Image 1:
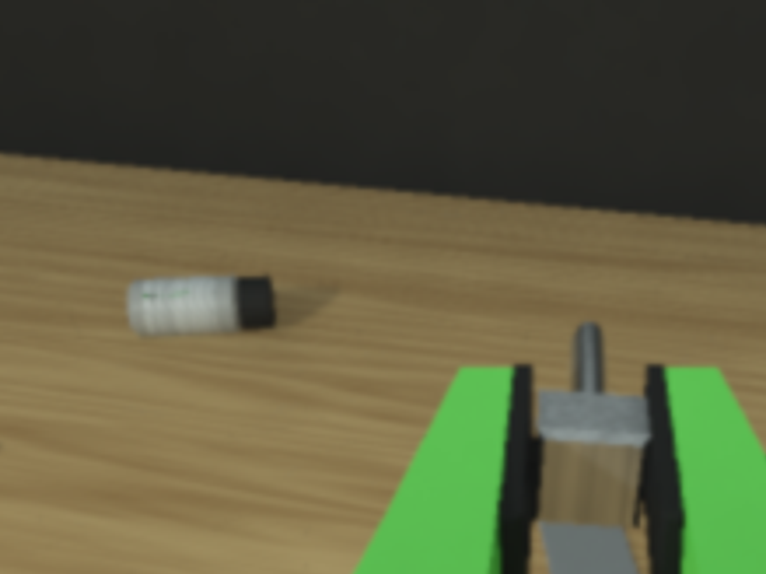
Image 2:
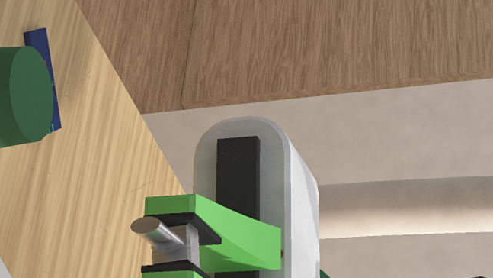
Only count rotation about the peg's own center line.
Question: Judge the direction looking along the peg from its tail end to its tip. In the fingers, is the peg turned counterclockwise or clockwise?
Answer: clockwise

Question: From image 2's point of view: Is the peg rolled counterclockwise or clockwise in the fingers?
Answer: counterclockwise

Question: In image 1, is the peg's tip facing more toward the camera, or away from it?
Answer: away

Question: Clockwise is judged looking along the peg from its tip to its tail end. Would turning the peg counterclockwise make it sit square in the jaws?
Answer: no
